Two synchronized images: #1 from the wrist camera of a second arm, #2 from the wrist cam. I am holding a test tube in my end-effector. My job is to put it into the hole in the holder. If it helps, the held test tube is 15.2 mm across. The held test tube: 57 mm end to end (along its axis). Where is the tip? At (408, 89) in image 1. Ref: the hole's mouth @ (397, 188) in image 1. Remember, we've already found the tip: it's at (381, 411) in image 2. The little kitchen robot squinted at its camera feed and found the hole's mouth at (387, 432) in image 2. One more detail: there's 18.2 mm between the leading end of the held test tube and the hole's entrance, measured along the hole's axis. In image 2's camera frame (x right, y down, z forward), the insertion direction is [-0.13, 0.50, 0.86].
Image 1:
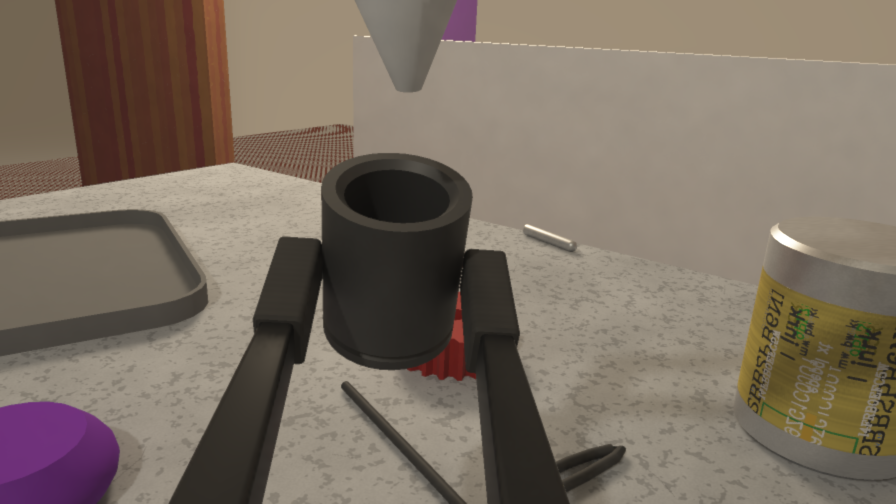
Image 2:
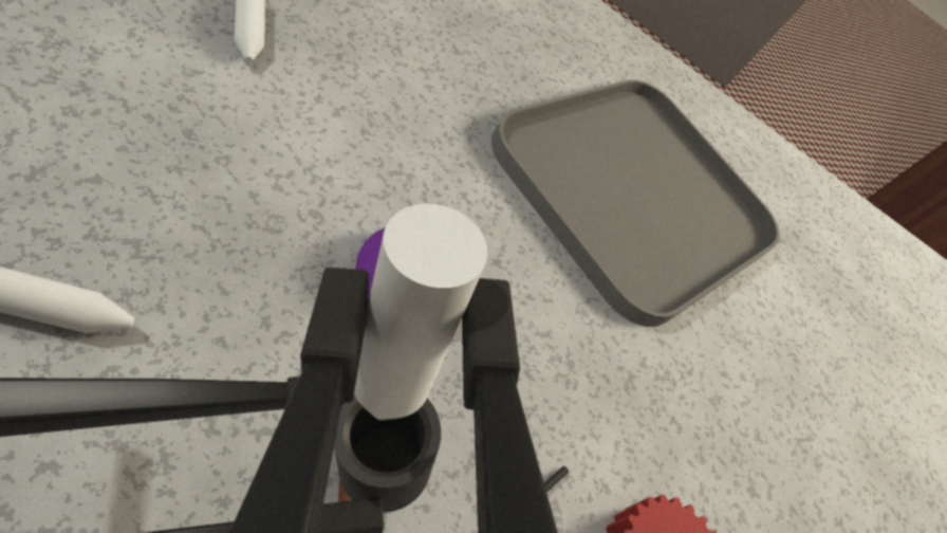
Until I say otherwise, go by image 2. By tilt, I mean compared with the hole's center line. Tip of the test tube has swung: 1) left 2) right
1
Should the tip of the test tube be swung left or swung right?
It should be swung right.
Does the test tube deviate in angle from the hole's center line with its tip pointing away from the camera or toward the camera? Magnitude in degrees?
toward, 7 degrees
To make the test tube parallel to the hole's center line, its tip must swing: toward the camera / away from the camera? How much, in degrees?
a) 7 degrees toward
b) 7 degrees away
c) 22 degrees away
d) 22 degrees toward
b
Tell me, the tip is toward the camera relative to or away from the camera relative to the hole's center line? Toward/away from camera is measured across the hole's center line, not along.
toward
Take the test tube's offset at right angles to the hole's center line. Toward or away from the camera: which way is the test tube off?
Toward the camera
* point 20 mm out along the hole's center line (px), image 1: (405, 72)
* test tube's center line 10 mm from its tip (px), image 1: (406, 17)
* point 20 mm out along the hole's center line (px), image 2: (389, 404)
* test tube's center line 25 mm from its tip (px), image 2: (400, 352)
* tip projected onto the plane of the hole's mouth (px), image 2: (380, 435)
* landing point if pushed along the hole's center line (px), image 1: (401, 194)
